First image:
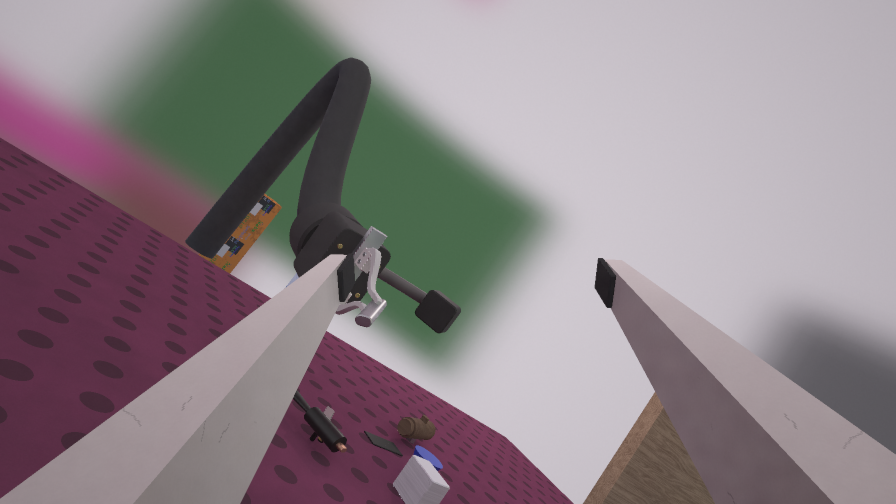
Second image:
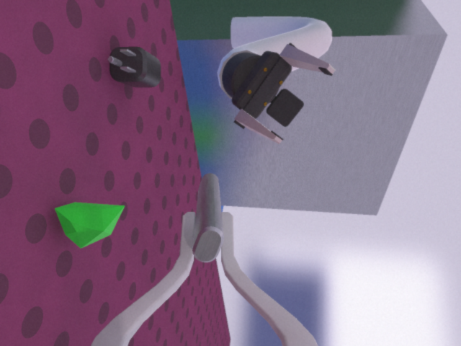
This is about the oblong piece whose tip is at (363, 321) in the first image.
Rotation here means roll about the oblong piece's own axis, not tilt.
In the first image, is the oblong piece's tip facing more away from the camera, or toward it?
toward
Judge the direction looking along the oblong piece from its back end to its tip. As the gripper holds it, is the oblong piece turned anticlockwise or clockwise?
clockwise
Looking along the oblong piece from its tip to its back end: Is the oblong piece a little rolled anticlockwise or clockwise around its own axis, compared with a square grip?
anticlockwise
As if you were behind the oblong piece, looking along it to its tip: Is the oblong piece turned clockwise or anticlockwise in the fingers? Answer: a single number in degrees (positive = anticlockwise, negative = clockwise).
-21.1
